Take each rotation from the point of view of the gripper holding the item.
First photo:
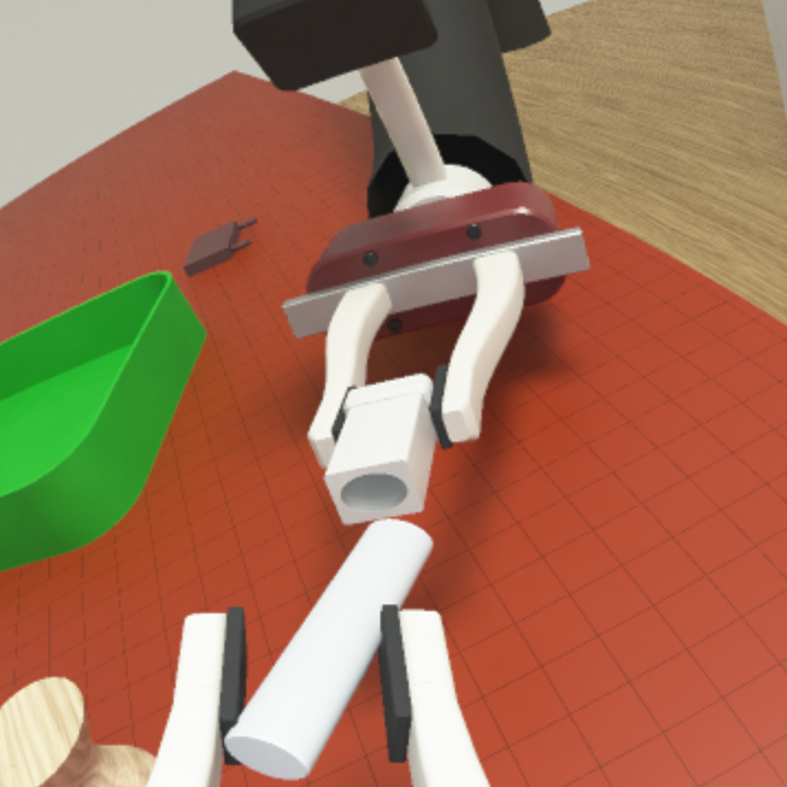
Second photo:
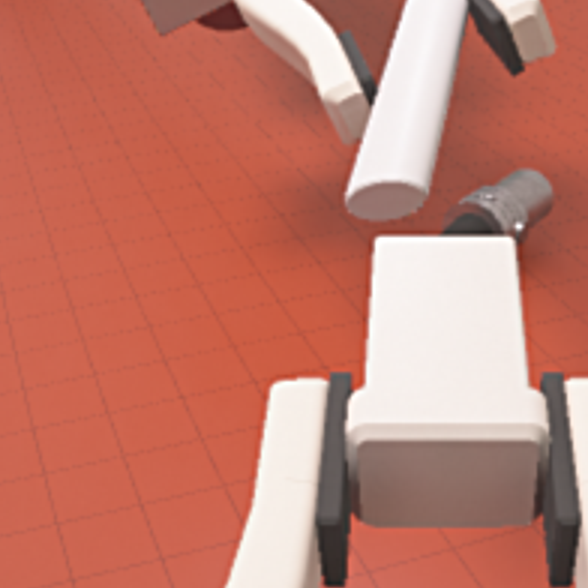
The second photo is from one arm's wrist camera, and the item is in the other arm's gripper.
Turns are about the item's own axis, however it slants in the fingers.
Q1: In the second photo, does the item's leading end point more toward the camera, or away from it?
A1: Toward
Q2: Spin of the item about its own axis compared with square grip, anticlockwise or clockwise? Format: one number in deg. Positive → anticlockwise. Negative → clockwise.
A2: -1
